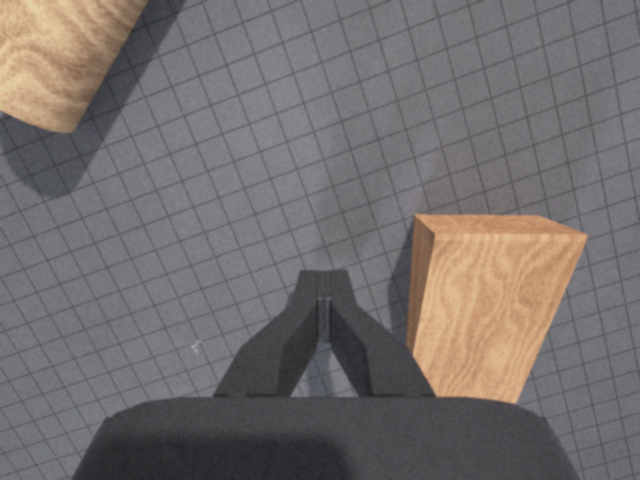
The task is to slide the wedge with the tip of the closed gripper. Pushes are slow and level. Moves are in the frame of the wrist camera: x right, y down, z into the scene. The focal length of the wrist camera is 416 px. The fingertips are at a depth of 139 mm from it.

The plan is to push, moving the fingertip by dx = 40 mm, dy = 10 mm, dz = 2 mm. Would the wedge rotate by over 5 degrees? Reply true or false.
true

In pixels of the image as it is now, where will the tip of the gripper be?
[441, 321]

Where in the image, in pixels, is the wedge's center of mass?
[478, 296]

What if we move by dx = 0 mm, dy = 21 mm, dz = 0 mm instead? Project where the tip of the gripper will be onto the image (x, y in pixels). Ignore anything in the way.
[323, 355]
